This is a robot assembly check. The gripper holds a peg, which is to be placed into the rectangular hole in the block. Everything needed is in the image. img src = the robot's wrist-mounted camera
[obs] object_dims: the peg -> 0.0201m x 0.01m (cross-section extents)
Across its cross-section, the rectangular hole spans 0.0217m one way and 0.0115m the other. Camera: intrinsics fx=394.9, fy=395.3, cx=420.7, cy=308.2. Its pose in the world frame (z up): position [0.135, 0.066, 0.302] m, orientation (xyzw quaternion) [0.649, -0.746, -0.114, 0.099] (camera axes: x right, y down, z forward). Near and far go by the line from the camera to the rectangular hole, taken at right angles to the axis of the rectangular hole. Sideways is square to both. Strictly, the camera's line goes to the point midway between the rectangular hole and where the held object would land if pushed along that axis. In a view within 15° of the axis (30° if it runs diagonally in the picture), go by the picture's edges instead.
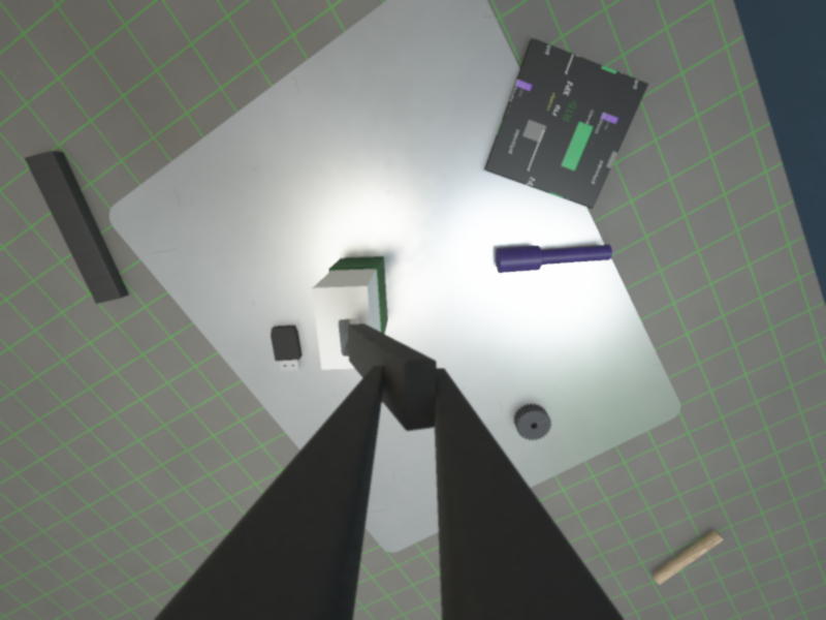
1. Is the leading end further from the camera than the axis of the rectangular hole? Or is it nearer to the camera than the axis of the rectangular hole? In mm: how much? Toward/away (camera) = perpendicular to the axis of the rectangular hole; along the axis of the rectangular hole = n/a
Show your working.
Leading end at (357, 342), rectangular hole at (350, 337)
Gap along the axis ≈ 7.4 mm
Pushed straight in, it lands at (359, 337)
Its miss has a component of 3.9 px nearer to the camera
Scale that way ≈ 1.71 px/mm
Offset = 3.9 / 1.71 = 2.3 mm
Final answer: Nearer, 2.3 mm

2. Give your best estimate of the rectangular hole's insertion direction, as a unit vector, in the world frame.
[0.00, 0.00, -1.00]

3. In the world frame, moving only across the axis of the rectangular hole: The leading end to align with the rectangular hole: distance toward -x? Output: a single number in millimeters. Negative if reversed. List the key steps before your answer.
Move to the right ≈ -4.6 mm, along [-0.54, -0.84, 0.00]
Move further from the camera ≈ 2.3 mm, along [-0.84, 0.54, 0.00]
x: -4.6 × -0.54 + 2.3 × -0.84 = 0.6 mm
Final answer: -0.6

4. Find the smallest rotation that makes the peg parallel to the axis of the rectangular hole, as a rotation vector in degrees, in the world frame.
[-21, -10, 0]

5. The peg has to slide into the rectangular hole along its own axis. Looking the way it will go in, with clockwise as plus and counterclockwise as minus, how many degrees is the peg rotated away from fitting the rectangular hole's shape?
+4°

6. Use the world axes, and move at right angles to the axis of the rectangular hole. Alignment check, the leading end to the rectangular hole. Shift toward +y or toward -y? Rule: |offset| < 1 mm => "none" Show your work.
Move to the right ≈ -4.6 mm, along [-0.54, -0.84, 0.00]
Move further from the camera ≈ 2.3 mm, along [-0.84, 0.54, 0.00]
y: -4.6 × -0.84 + 2.3 × 0.54 = 5.1 mm
Final answer: +y

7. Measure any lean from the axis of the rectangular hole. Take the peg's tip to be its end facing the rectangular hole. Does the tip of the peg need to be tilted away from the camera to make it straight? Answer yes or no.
no

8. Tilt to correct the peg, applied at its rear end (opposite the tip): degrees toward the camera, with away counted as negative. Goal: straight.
-20°
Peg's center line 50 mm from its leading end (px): (379, 361)
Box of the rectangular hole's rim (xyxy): [337, 318, 362, 356]
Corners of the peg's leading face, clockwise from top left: (347, 324), (366, 323), (367, 361), (348, 362)
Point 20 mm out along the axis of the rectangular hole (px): (343, 352)
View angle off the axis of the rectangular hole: 24°
